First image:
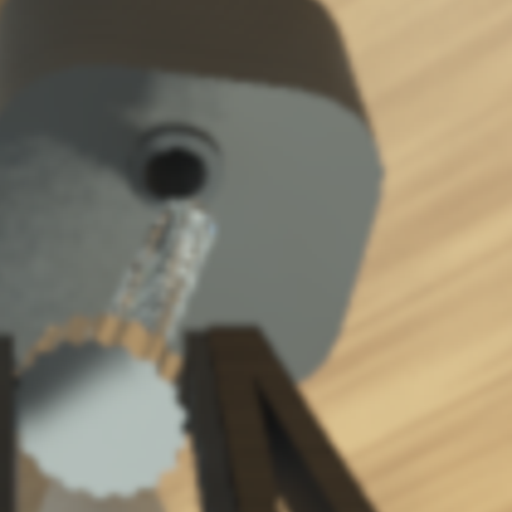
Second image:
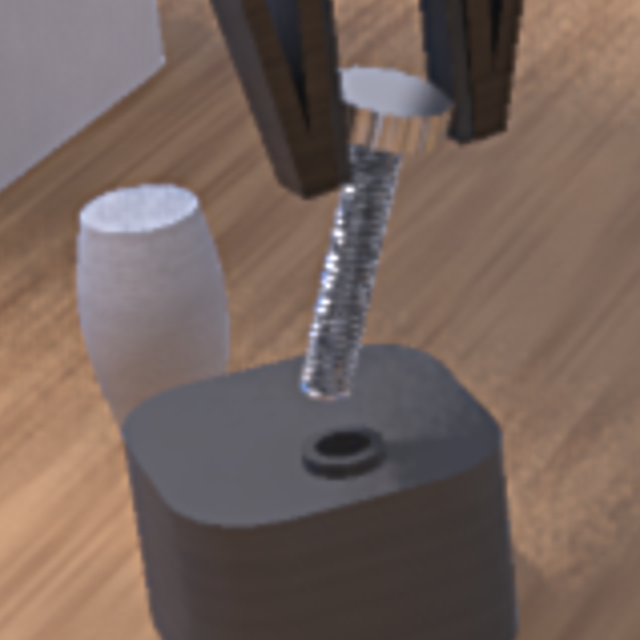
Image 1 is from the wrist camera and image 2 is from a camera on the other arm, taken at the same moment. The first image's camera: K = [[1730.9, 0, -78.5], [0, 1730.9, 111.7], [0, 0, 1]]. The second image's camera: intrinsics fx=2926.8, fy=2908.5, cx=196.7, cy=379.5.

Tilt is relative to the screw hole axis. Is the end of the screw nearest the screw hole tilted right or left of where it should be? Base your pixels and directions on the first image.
right
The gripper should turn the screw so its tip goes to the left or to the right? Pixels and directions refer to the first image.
So the tip goes to the left.
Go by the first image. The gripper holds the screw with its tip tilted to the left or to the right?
The tip is tilted to the right.
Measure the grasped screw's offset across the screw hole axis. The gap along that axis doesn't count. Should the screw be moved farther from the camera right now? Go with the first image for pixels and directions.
No
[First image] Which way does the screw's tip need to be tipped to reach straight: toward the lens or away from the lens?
Toward the lens, by 10°.
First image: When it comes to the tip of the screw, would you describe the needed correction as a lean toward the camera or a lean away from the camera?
Toward
